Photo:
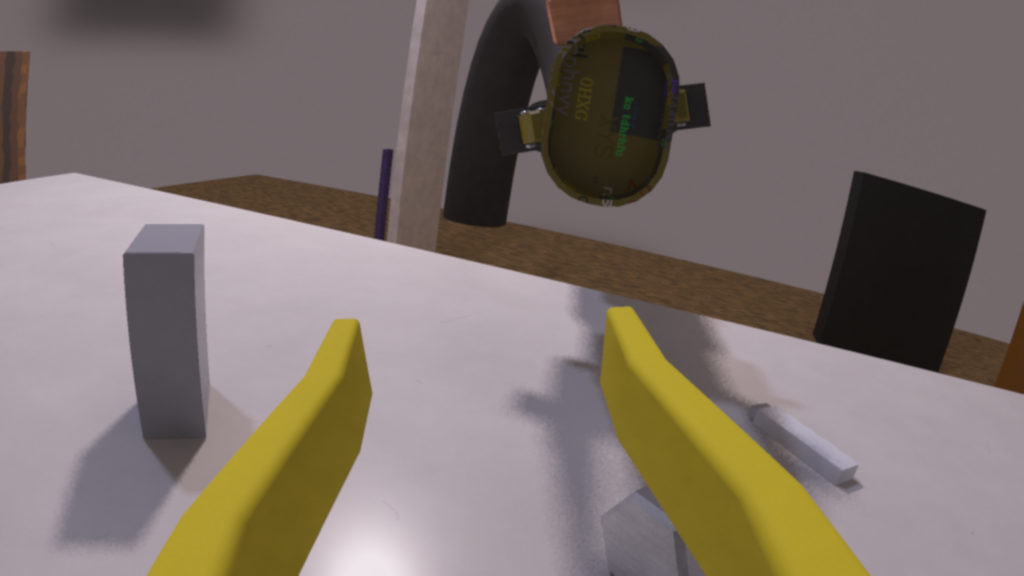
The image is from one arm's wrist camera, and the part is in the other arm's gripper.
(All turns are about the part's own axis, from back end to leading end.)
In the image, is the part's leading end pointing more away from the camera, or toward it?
toward
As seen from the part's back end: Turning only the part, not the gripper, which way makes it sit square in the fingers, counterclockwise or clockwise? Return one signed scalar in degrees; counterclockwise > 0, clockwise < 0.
-18
